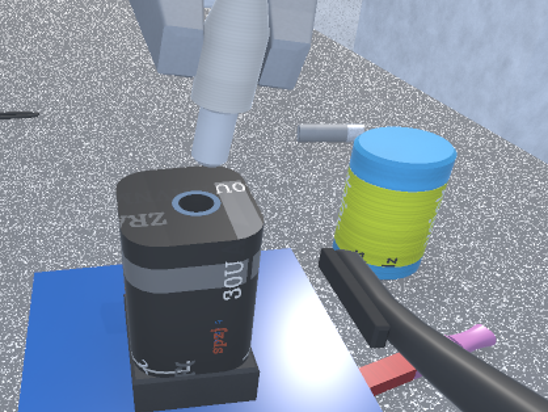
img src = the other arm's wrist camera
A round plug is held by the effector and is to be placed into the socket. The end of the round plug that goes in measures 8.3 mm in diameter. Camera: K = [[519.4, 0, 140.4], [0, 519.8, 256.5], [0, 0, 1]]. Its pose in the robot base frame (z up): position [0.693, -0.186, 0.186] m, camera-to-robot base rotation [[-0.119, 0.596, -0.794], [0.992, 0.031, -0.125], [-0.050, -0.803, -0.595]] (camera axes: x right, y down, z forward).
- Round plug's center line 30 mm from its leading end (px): (238, 20)
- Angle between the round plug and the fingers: 73.5°
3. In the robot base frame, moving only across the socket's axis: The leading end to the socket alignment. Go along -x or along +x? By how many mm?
-x, 3.8 mm
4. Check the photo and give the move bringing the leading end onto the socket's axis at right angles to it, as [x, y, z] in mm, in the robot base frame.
[-3.8, -2.7, 0.0]
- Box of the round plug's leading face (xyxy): [195, 155, 220, 167]
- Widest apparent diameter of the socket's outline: 36 px
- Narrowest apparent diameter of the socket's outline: 18 px
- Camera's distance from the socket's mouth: 13.1 cm
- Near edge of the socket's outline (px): (195, 212)
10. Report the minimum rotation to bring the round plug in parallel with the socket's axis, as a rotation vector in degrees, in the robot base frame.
[9, 1, 0]
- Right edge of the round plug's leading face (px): (220, 163)
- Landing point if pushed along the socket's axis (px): (206, 211)
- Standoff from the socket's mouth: 13.3 mm
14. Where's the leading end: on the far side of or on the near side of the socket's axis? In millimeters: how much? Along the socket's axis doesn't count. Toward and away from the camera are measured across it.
Near side, 3.8 mm
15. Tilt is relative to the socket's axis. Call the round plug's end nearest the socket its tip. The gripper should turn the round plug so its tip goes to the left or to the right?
So the tip goes to the right.
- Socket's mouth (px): (196, 203)
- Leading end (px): (208, 161)
